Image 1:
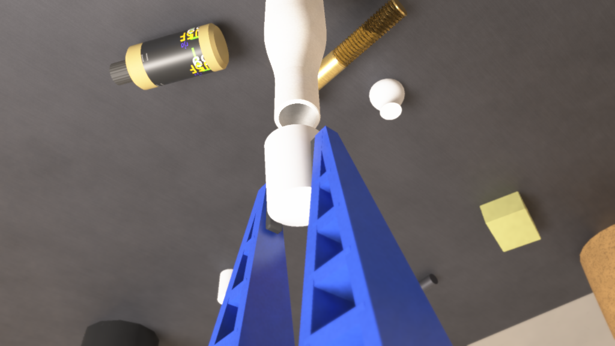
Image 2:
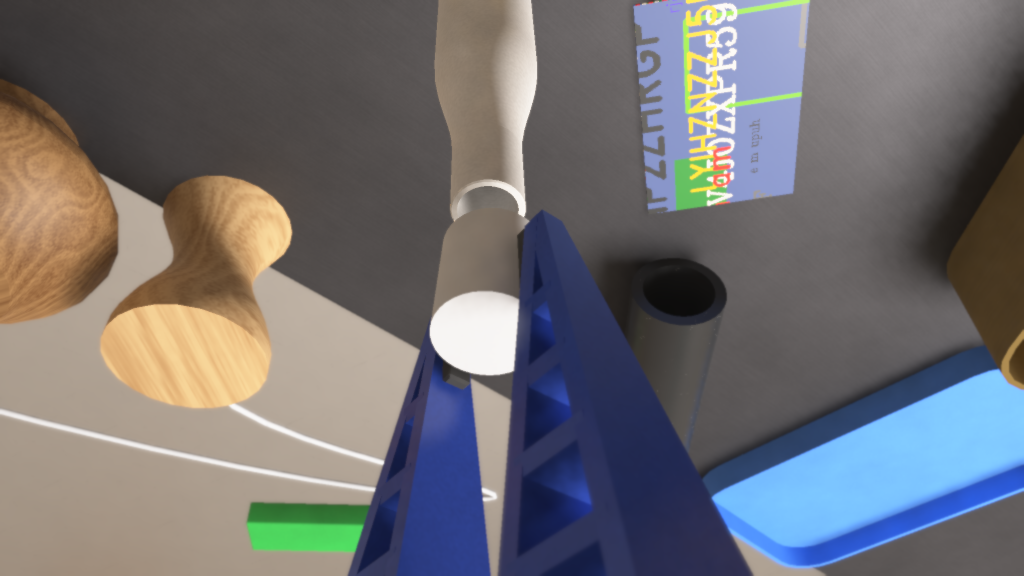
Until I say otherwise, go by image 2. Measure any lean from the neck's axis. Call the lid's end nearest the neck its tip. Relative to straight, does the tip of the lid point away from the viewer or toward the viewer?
away

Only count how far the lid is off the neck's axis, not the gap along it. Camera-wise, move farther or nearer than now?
Farther

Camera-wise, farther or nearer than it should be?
Nearer

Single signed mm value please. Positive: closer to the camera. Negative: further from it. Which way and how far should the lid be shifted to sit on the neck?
-0.8

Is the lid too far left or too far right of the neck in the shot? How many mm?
Right, 0.9 mm

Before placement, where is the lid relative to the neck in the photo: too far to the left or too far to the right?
It's too far to the right.

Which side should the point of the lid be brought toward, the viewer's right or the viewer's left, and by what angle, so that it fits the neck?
The viewer's left, 3°

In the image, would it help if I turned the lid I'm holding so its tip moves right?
No
